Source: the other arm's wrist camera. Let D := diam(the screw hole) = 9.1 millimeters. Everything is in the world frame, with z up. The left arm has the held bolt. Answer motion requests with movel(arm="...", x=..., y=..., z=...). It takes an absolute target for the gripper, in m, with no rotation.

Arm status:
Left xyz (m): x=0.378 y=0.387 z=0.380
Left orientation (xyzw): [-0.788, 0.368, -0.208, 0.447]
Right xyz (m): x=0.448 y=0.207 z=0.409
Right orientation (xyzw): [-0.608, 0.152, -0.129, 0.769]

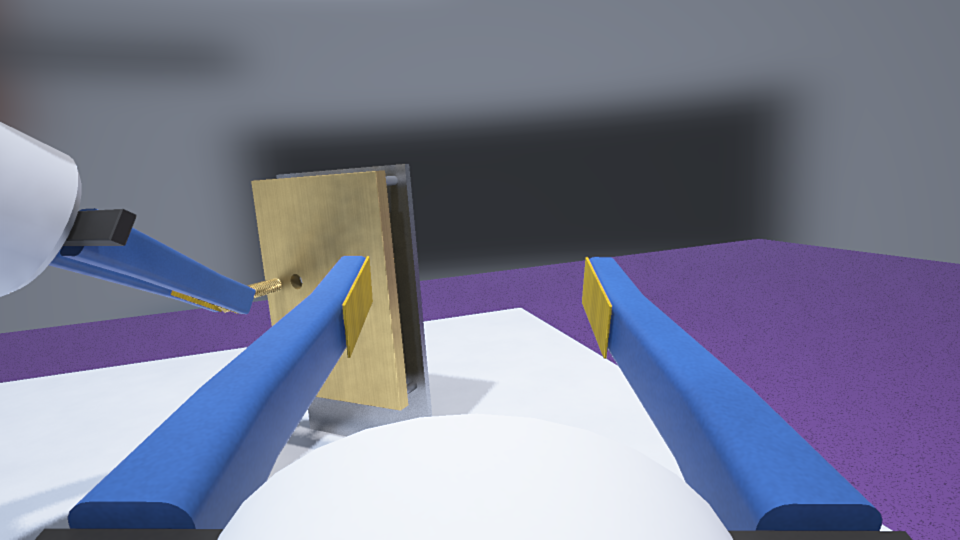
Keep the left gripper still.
movel(arm="left", x=0.378, y=0.387, z=0.380)
